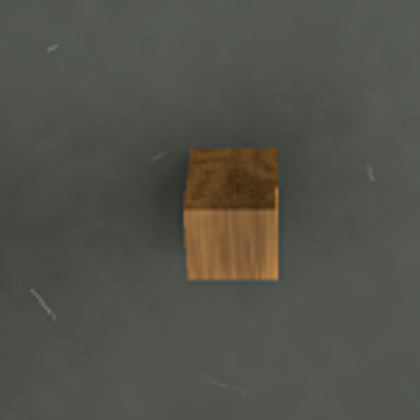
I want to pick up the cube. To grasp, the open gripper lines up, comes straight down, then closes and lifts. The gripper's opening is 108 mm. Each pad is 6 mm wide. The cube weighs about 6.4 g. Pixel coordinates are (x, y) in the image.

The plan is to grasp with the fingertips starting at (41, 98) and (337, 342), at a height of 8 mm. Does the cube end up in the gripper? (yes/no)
no
